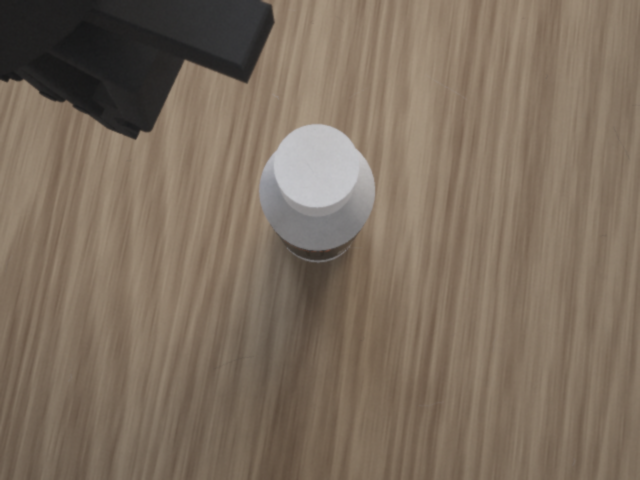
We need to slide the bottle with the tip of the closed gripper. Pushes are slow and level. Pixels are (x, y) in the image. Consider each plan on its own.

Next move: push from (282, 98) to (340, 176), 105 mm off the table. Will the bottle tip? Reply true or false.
true

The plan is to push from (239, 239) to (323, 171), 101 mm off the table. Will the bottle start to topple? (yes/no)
yes
